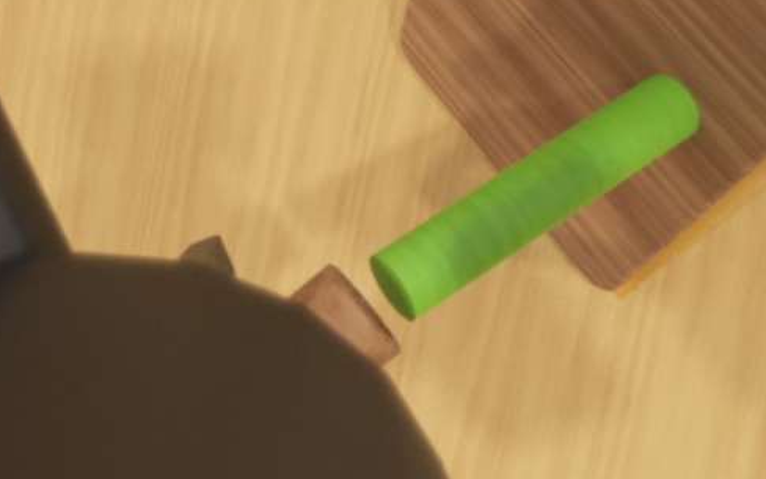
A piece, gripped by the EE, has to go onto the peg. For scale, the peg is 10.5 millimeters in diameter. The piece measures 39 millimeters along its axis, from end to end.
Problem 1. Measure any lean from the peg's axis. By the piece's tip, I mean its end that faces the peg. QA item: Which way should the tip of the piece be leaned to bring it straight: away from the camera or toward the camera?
The tip should be leaned 19° away from the camera.

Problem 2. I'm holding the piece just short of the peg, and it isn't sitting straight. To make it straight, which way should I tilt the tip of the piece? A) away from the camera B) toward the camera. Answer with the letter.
A

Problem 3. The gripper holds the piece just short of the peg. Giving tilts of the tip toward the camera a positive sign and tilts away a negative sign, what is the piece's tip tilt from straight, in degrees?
+19°

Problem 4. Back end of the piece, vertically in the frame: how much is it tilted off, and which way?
6°, down

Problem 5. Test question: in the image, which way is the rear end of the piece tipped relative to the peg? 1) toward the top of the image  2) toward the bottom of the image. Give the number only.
2

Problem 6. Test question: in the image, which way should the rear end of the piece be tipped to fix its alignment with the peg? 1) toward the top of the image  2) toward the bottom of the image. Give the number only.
1
